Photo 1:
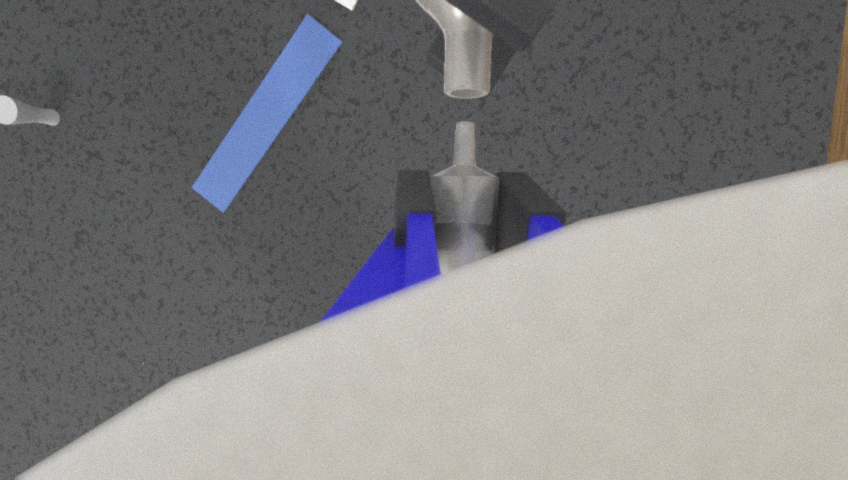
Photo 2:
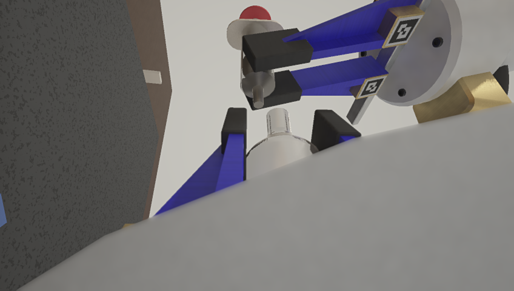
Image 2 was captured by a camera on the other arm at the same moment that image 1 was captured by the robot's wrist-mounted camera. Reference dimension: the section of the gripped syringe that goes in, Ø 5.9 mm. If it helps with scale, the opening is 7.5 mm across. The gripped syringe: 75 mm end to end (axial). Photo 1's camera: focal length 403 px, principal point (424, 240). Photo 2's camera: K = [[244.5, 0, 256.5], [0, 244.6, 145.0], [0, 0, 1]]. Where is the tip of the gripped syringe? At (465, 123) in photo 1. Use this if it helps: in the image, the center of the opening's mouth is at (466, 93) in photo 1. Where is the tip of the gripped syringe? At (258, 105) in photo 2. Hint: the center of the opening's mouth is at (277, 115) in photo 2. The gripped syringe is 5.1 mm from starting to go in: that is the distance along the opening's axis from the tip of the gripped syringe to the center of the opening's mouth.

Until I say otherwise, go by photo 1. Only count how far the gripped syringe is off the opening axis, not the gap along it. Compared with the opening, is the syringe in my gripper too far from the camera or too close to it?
It's too far from the camera.
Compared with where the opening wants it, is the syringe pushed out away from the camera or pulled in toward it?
Pushed out
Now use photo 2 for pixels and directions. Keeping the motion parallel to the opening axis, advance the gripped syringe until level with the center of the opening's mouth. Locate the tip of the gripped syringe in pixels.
(258, 112)
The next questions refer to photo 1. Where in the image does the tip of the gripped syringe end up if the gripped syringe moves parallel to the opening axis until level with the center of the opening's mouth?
(466, 102)
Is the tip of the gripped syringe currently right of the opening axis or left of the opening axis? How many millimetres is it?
0 mm
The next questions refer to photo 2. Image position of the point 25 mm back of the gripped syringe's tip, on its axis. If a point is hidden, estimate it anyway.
(257, 71)
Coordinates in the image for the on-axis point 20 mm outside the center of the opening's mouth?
(274, 86)
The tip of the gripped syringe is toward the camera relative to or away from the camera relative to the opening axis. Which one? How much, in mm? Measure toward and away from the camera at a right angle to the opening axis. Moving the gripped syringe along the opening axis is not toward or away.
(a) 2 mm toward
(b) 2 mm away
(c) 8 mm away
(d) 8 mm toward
a
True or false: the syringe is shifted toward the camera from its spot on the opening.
True
